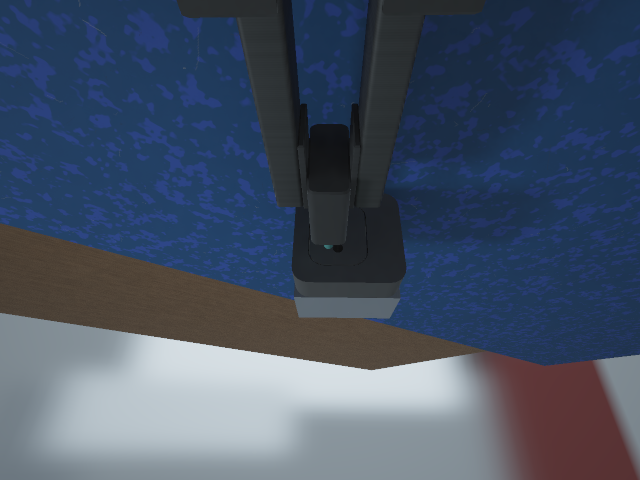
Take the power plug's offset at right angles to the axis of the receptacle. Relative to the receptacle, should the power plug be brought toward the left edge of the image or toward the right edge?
It should be brought toward the right edge.
